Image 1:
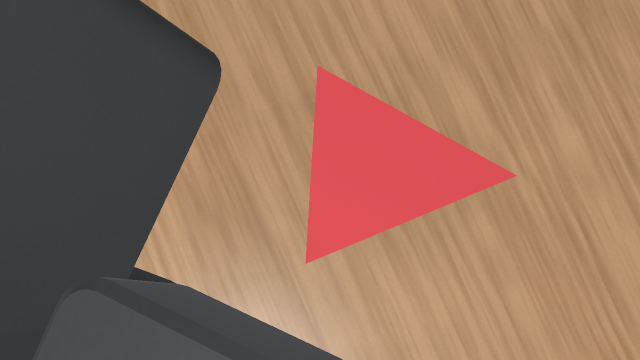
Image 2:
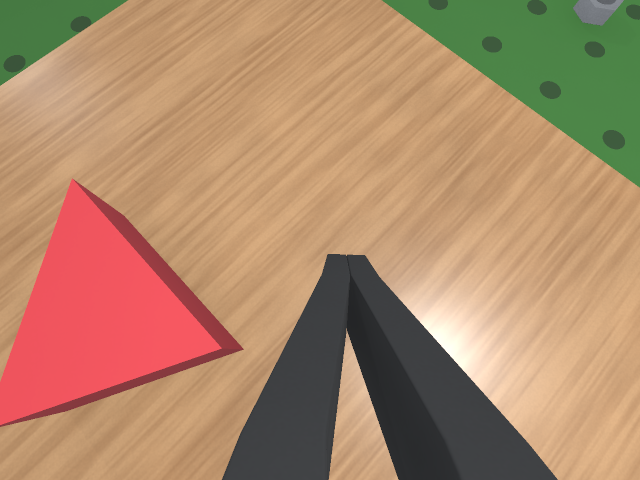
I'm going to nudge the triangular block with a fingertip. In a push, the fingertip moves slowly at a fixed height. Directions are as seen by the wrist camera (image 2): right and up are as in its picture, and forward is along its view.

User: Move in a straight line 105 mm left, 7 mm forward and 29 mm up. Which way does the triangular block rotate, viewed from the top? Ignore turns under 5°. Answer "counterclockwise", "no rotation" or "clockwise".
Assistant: counterclockwise

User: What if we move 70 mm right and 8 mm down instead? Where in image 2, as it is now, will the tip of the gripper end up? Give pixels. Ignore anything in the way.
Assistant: (538, 302)
